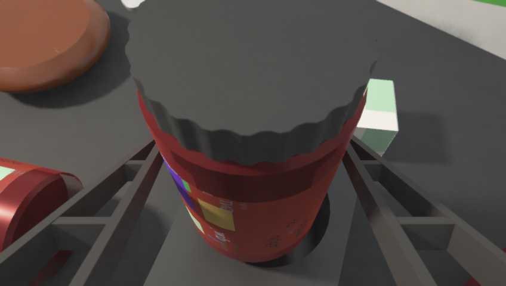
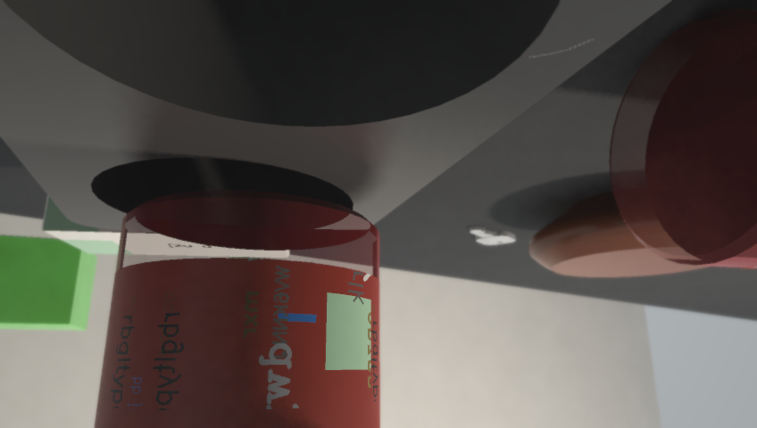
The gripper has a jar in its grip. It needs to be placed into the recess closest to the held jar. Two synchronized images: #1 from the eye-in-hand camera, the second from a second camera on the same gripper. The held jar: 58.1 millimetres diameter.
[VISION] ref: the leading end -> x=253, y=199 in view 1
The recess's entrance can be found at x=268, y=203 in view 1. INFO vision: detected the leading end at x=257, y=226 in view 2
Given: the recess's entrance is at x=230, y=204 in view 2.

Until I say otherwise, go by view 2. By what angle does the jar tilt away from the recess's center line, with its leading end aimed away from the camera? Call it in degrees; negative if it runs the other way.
0.2
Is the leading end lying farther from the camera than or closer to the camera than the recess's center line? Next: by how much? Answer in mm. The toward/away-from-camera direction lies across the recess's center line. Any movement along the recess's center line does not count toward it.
Closer, 2 mm
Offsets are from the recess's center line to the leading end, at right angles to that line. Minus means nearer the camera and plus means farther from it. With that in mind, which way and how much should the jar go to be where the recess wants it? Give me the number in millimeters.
+2 mm
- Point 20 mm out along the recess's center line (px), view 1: x=269, y=186
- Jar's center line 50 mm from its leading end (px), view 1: x=253, y=146
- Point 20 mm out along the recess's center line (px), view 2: x=223, y=286
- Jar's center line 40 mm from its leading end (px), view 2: x=246, y=404
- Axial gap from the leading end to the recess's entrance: 6 mm
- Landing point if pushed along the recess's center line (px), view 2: x=259, y=203
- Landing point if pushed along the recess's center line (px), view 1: x=253, y=204
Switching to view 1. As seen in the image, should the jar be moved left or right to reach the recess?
Right
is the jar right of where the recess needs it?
no
